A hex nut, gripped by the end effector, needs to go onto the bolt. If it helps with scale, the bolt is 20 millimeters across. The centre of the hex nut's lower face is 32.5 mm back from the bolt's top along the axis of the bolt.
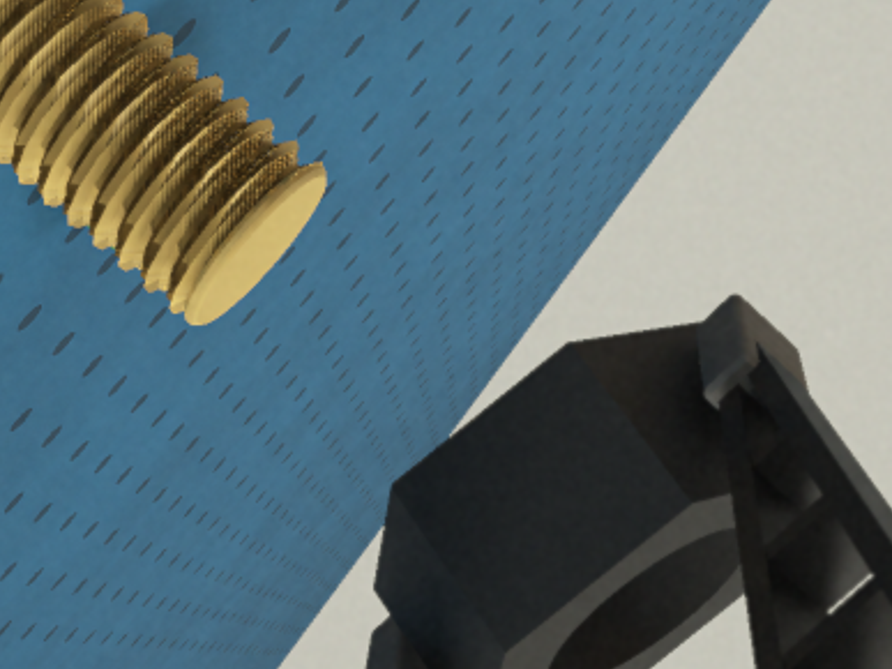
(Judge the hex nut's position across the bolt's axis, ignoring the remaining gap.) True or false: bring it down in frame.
True

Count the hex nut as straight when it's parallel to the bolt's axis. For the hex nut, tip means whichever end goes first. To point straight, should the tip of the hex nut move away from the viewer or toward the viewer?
toward

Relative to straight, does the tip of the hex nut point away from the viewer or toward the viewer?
away

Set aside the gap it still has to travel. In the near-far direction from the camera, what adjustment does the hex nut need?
Move it farther from the camera.

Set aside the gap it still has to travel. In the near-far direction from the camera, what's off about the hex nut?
It's too near the camera.

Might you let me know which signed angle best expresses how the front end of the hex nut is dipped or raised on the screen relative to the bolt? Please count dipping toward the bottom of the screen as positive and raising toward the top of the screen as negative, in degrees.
-13°

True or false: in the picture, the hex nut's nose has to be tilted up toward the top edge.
False
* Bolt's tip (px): (262, 250)
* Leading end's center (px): (536, 453)
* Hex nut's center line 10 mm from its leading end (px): (602, 543)
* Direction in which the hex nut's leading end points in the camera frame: [-0.56, -0.72, 0.40]
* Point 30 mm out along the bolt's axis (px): (506, 457)
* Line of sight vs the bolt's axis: 79 degrees
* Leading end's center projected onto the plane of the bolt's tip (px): (253, 213)
